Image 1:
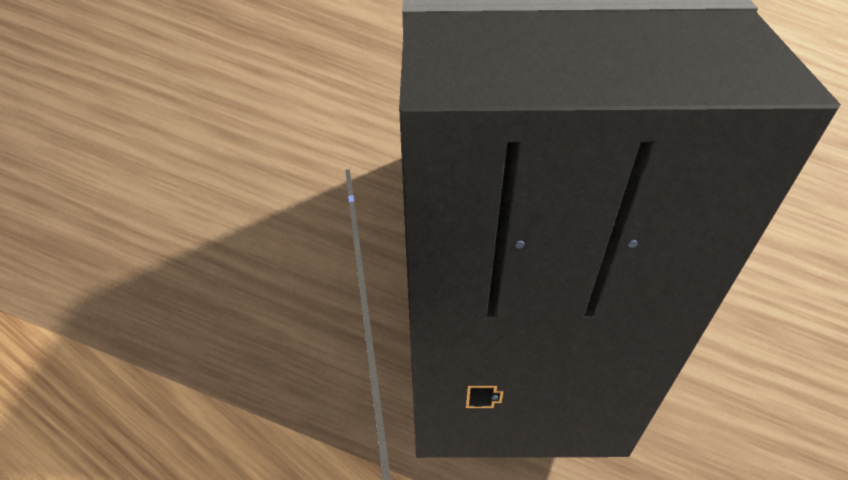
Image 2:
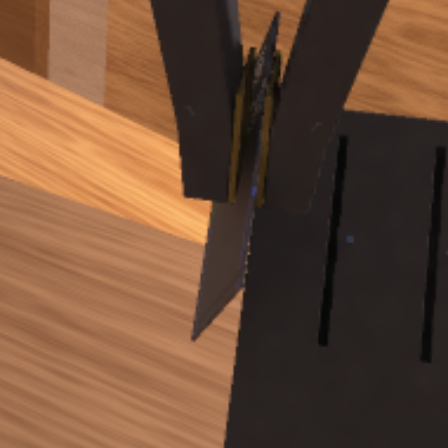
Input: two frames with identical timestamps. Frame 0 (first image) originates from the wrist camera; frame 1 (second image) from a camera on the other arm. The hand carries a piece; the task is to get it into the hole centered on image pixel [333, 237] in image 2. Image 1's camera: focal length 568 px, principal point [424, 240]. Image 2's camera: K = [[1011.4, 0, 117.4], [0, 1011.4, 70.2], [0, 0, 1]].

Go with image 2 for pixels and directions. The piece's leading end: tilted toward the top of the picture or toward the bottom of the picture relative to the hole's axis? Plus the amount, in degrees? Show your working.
Leading end at [208, 237]
50 mm back along its center line: [234, 190]
If it were straight, that would be at [192, 198]
The difference has a component of 7.3 px toward the top of the picture
At about 4.52 px/mm, that's 7.3 / 4.52 = 1.6 mm
Its back end leans asin(1.6 / 50) = 2° that way, so its leading end points toward the bottom of the picture
So: 2° down

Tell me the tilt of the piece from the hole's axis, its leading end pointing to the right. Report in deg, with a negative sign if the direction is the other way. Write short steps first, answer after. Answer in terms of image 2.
Leading end at [208, 237]
50 mm back along its center line: [234, 190]
If it were straight, that would be at [192, 198]
The difference has a component of 41.6 px to the right
At about 4.6 px/mm, that's 41.6 / 4.6 = 9.0 mm
Its back end leans asin(9.0 / 50) = 10° that way, so its leading end points to the left
So: -10

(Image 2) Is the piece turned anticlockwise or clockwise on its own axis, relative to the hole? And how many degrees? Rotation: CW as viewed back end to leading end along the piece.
1° clockwise
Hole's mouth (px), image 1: [500, 244]
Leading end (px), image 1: [358, 265]
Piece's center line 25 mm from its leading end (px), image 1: [369, 354]
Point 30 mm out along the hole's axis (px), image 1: [515, 360]
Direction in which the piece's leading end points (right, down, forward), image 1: [-0.17, -0.66, 0.73]
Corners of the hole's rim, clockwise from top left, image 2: [339, 135], [348, 136], [326, 346], [317, 344]
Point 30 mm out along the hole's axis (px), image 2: [339, 215]
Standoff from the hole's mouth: 1.9 mm
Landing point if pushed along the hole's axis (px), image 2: [208, 238]
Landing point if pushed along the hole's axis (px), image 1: [359, 259]

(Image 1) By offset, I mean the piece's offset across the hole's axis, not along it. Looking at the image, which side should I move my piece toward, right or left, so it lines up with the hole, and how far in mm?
Right, 32.1 mm
